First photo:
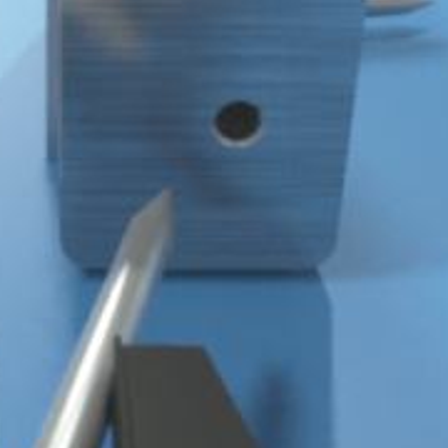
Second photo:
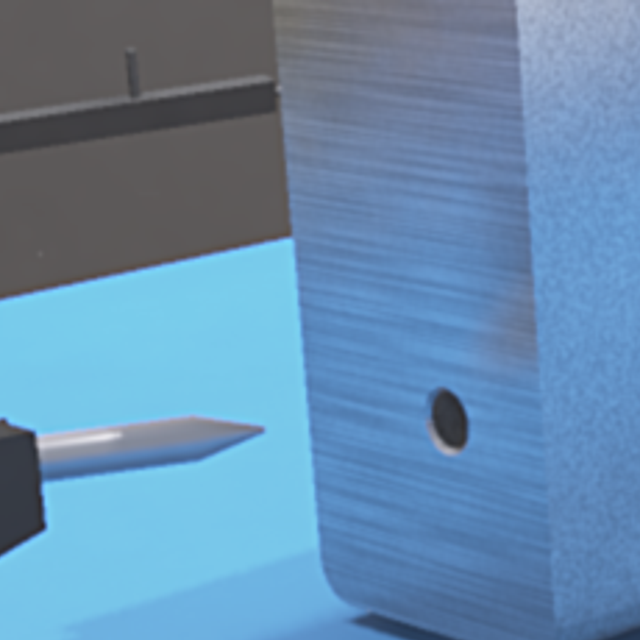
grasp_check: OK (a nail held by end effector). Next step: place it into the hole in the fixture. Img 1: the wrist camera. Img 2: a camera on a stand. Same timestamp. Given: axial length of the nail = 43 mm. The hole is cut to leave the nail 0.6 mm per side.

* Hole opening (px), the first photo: [238, 123]
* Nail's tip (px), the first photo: [167, 191]
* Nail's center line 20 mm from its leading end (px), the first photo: [119, 316]
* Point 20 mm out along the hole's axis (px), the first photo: [277, 230]
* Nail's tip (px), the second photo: [264, 429]
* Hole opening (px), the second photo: [446, 421]
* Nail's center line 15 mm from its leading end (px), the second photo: [124, 448]
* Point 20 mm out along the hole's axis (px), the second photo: [291, 467]
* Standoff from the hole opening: 14.7 mm
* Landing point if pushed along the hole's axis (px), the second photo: [376, 396]
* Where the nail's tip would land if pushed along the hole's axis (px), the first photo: [153, 118]
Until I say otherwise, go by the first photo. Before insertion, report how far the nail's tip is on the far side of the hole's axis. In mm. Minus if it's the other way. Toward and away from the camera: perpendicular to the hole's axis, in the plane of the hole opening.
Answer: -4.1
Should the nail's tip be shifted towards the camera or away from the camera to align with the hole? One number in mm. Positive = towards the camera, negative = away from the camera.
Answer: -4.1
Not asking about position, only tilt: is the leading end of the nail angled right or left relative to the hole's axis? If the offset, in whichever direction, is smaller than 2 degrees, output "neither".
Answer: Right
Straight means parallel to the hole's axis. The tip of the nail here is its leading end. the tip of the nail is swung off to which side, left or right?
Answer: right
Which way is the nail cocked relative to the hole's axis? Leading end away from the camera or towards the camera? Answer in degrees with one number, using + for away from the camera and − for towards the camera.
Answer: 8
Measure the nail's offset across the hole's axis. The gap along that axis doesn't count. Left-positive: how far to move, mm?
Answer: -10.8 mm
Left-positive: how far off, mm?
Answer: 10.8 mm
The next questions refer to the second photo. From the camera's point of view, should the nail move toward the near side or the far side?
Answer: Toward the near side.
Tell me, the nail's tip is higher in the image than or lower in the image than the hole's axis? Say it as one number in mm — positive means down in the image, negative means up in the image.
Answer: -4.5
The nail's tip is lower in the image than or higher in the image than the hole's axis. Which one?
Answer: Higher
